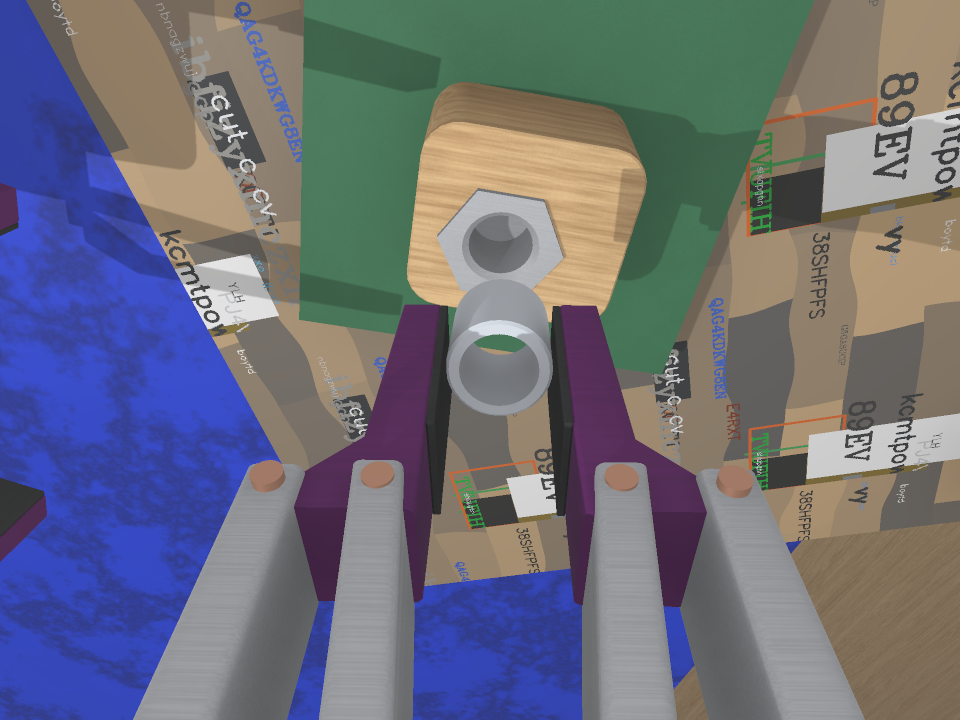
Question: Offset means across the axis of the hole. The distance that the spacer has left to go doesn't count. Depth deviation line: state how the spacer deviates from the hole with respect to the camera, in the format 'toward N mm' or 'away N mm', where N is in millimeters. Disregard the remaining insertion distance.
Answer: toward 20 mm
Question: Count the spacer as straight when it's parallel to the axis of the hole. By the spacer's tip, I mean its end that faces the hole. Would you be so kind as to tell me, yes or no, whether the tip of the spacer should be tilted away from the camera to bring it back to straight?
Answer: No
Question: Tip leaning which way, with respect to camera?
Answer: Away from the camera.
